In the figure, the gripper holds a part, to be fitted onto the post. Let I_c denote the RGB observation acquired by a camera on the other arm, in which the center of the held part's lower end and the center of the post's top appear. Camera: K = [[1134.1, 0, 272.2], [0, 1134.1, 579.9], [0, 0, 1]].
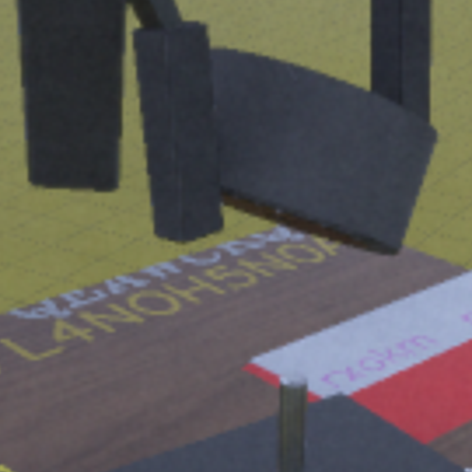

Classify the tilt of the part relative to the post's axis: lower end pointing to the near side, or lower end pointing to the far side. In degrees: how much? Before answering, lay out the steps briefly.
If it were straight, the part would be seen about 70° from end-on
It's seen about 93° from end-on
Its back end leans 93 - 70 = 23° to the far side, so its lower end points to the near side
Answer: 23° to the near side
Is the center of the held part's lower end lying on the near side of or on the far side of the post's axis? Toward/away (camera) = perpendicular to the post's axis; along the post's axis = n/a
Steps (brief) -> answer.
Lower end at (279, 218), post at (294, 375)
Gap along the axis ≈ 32.2 mm
Pushed straight on, it lands at (274, 382)
Its miss has a component of 6.9 px to the near side
Scale that way ≈ 2.38 px/mm
Offset = 6.9 / 2.38 = 2.9 mm
Answer: Near side
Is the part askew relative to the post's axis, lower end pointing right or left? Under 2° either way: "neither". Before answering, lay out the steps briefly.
Lower end at (279, 218)
20 mm back along its center line: (314, 102)
If it were straight, that would be at (282, 99)
The difference has a component of 32.0 px right
At about 5.9 px/mm, that's 32.0 / 5.9 = 5.4 mm
Its back end leans asin(5.4 / 20) = 16° that way, so its lower end points left
Answer: Left
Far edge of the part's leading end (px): (267, 221)
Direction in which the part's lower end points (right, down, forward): [-0.30, 0.92, 0.24]
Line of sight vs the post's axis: 63°
